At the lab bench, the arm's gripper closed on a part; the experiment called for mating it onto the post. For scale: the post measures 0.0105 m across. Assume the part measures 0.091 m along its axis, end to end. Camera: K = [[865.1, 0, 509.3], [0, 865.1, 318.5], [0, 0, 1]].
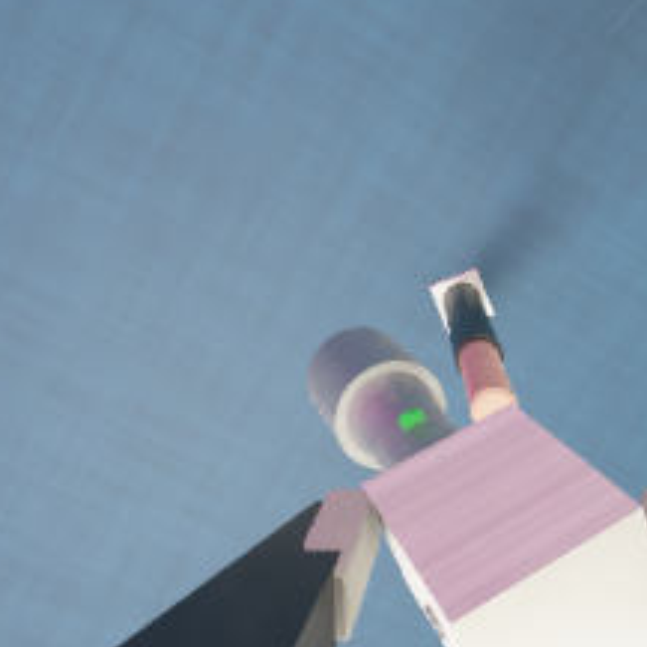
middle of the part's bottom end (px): [357, 375]
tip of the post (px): [495, 411]
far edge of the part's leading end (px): [361, 421]
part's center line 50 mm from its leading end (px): [443, 476]
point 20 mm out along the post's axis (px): [505, 444]
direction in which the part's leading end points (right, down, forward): [-0.41, -0.25, 0.88]
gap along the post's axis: 10.8 mm
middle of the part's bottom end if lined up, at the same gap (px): [500, 428]
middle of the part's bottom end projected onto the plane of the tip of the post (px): [360, 360]
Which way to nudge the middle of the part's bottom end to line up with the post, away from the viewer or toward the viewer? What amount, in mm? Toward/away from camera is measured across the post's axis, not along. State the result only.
away, 14.3 mm
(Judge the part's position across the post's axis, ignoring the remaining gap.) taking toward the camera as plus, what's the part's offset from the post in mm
+14.3 mm
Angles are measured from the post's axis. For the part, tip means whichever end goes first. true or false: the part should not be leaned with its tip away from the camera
false
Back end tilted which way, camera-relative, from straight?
Away from the camera.
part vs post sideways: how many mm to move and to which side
28.1 mm, right
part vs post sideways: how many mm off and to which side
28.1 mm, left
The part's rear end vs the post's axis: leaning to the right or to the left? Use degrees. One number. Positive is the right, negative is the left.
17.6
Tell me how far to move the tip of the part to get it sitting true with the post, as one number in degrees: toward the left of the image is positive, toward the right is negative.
-17.6°
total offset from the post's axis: 31.5 mm
